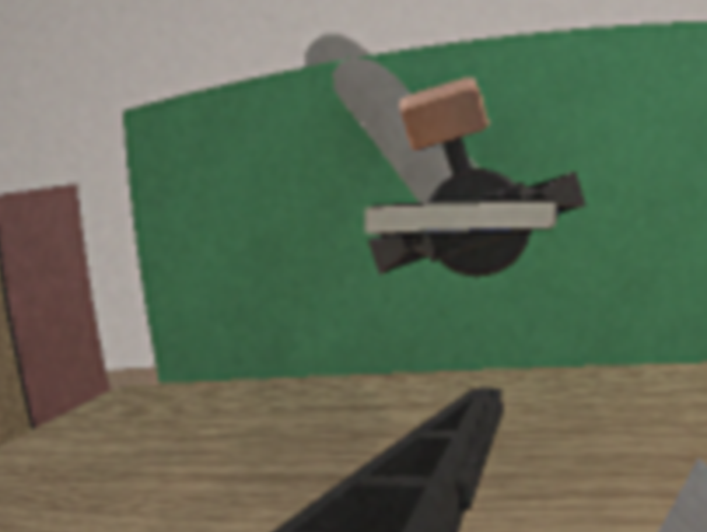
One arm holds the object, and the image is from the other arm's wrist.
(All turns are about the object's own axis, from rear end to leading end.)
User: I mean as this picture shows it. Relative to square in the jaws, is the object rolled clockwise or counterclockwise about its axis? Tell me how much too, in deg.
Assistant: Clockwise, 17.0°

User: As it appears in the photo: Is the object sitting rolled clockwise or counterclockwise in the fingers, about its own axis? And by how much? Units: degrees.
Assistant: Clockwise, 17.0°

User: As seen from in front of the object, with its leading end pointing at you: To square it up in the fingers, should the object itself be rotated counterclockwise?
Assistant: Yes

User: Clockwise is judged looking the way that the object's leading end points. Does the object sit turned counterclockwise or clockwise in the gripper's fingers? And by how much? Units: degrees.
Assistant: Counterclockwise, 17.0°
